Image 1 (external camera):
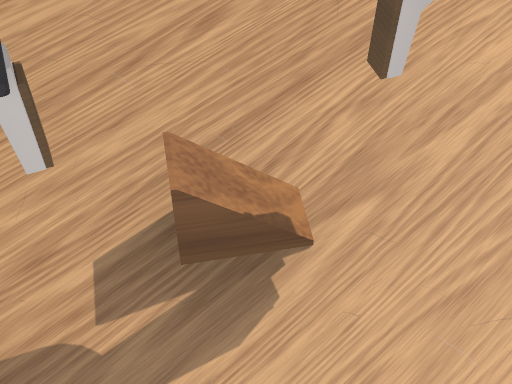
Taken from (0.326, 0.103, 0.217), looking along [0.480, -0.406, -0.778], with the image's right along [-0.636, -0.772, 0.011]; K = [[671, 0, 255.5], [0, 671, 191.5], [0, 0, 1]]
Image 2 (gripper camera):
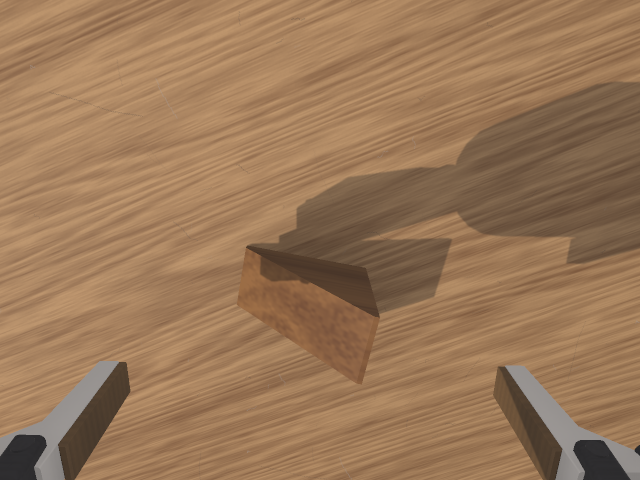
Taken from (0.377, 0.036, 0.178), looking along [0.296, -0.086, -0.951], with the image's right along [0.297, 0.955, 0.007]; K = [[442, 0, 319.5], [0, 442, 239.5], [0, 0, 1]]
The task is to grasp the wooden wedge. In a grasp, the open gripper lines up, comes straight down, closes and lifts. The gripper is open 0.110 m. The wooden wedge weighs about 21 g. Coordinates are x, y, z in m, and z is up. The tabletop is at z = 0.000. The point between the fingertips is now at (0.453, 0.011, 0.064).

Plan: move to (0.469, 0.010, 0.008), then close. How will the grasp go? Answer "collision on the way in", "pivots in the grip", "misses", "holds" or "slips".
slips

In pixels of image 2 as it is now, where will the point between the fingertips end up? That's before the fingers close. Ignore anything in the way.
(324, 330)

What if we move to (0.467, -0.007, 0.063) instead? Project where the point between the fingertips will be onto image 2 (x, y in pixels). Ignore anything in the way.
(273, 426)

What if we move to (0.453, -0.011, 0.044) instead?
(253, 358)

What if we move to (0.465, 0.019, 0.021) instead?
(341, 330)

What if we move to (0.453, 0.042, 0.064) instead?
(412, 351)

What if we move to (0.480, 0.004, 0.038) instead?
(318, 398)

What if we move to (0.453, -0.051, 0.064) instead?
(125, 429)

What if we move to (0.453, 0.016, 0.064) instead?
(329, 373)

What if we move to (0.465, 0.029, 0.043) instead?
(373, 354)
